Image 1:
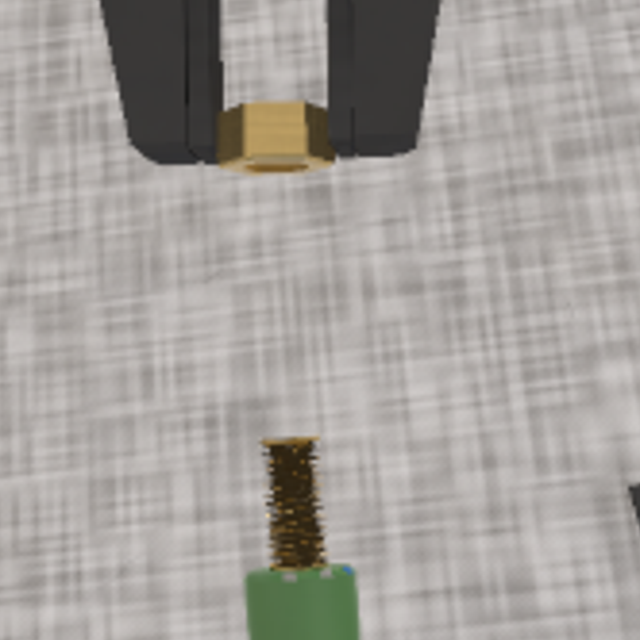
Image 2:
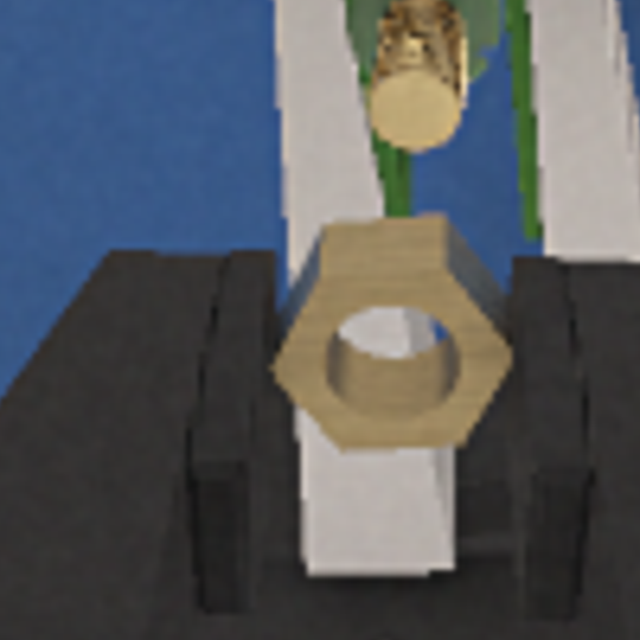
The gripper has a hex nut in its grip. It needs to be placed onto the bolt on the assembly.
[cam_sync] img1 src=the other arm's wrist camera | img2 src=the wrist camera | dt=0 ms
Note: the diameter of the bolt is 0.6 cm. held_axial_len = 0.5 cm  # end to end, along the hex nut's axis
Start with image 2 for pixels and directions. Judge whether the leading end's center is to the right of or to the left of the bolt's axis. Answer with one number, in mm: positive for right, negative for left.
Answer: 0
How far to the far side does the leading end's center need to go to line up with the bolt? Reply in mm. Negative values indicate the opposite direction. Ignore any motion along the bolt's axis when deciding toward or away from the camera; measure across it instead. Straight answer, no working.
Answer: 3
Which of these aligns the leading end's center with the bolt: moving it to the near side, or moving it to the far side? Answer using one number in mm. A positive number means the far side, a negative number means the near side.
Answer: 3
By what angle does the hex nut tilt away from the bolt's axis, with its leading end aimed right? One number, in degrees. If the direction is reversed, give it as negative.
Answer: -2.8
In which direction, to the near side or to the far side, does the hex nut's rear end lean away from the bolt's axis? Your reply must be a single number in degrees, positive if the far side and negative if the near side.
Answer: -1.3
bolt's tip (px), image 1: (289, 437)
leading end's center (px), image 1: (276, 167)
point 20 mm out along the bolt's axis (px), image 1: (274, 223)
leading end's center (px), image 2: (393, 303)
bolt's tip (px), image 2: (414, 111)
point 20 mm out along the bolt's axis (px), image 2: (393, 287)
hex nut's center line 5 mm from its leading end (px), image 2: (392, 363)
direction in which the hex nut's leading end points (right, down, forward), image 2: [0.02, -0.48, 0.88]
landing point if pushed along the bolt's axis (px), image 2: (419, 73)
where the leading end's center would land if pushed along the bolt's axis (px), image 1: (295, 436)
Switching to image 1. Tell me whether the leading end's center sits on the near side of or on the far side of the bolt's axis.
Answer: far side
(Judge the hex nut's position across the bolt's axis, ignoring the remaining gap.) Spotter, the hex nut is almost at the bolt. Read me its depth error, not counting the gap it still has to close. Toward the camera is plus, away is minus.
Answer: -3 mm
